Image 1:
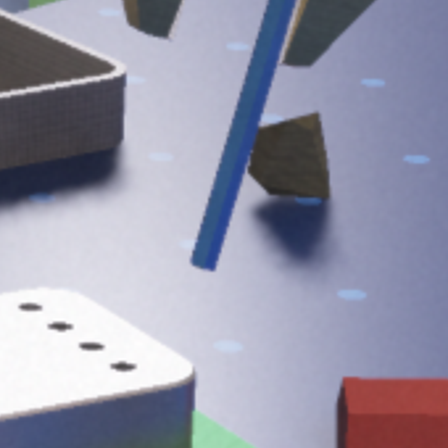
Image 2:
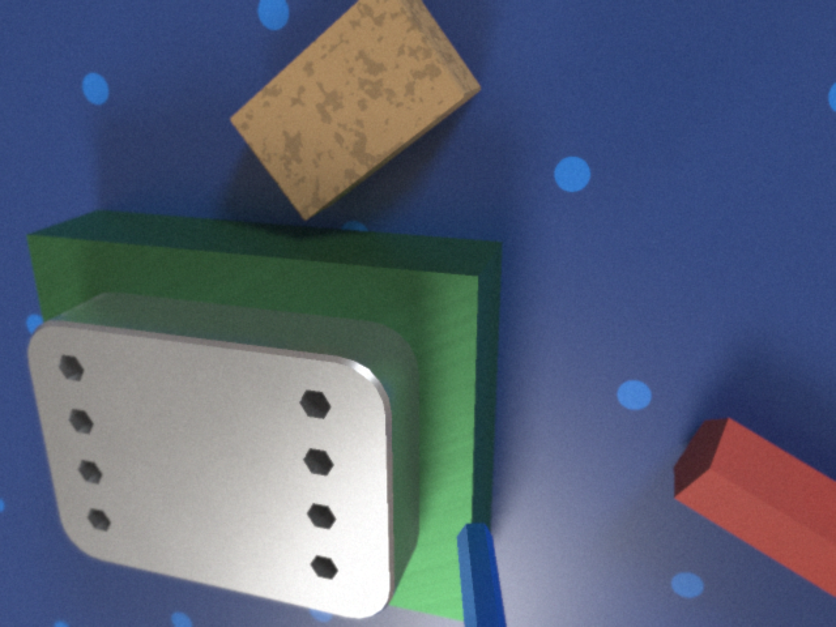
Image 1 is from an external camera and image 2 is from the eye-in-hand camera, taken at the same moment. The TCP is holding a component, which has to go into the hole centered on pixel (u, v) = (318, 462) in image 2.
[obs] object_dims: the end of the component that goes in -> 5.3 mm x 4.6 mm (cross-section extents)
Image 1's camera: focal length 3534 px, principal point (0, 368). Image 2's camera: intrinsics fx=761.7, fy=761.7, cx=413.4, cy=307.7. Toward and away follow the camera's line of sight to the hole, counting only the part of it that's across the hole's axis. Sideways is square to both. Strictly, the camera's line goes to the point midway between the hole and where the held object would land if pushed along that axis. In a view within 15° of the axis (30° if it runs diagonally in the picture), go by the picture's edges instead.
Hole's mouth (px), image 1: (60, 326)
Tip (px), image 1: (202, 267)
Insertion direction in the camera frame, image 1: [-0.03, 0.93, 0.37]
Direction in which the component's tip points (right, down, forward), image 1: [-0.27, 0.94, 0.20]
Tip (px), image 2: (474, 535)
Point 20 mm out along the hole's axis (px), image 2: (261, 536)
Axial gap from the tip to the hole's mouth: 7.9 mm
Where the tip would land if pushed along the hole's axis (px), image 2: (485, 504)
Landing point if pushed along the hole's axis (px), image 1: (199, 307)
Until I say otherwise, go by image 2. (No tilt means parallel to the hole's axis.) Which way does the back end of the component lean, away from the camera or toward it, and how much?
Toward the camera, 9 degrees.
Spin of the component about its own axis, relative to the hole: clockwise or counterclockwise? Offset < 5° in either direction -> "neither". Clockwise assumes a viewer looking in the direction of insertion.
neither
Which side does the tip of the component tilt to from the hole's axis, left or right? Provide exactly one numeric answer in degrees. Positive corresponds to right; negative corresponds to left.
-15
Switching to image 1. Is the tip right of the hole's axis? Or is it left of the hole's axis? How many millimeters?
Right, 25.1 mm
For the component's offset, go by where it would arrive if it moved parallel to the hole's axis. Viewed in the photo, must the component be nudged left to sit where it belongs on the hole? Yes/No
Yes
